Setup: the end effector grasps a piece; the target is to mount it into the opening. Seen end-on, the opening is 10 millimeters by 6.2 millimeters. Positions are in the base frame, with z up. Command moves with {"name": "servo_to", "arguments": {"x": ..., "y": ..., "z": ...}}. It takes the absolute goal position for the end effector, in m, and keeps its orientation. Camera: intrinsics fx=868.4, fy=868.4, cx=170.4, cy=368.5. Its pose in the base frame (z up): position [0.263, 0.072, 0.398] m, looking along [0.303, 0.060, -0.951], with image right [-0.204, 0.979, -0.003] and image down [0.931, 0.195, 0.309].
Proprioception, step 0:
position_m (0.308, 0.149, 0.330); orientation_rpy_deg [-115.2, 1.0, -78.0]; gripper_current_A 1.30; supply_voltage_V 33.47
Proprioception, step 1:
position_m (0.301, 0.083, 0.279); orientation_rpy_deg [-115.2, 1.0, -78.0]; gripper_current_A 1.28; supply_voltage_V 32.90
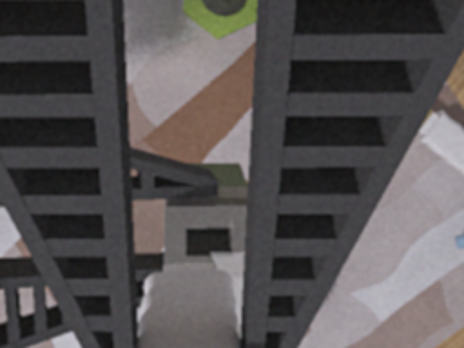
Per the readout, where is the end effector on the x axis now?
0.301 m
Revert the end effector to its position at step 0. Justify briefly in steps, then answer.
Now at (0.301, 0.083, 0.279)
Move by (0.007, 0.066, 0.051)
x: 0.301 + 0.007 = 0.308
y: 0.083 + 0.066 = 0.149
z: 0.279 + 0.051 = 0.330
So: {"name": "servo_to", "arguments": {"x": 0.308, "y": 0.149, "z": 0.330}}
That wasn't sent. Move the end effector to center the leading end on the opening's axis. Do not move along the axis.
{"name": "servo_to", "arguments": {"x": 0.301, "y": 0.088, "z": 0.279}}
